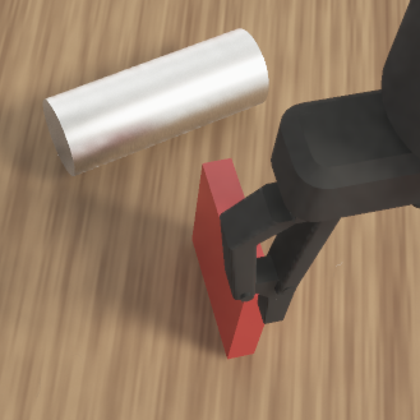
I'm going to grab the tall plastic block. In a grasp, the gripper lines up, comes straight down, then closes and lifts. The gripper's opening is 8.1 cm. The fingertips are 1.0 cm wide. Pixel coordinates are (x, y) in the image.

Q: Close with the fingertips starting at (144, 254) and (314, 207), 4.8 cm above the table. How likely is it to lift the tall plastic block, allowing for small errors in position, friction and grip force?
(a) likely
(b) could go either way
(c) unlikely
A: a
